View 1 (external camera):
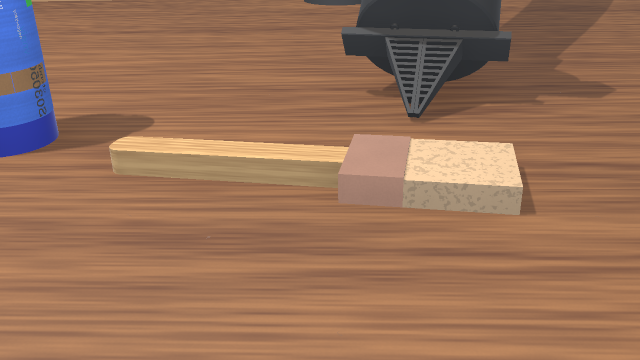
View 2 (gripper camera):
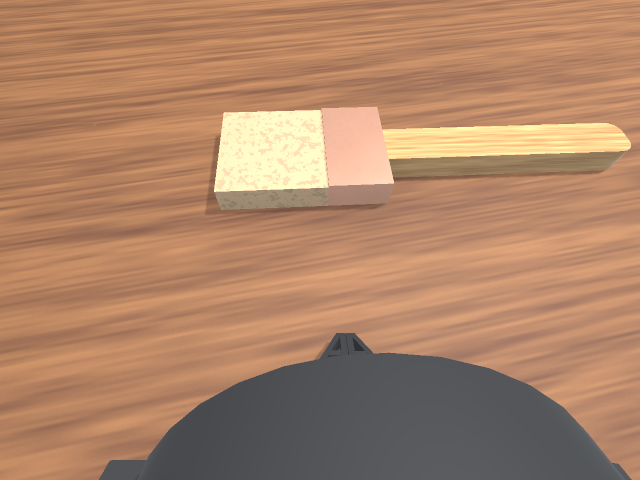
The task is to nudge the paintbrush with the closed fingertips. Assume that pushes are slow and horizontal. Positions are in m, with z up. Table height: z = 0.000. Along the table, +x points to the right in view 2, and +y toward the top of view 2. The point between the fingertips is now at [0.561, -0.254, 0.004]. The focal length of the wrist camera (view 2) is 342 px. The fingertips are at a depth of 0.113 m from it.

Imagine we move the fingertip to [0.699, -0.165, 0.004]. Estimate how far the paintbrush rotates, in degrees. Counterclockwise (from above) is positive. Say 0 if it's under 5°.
0

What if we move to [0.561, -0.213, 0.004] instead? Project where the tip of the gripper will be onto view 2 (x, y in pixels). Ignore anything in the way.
[341, 233]

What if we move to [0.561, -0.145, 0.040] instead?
[342, 44]
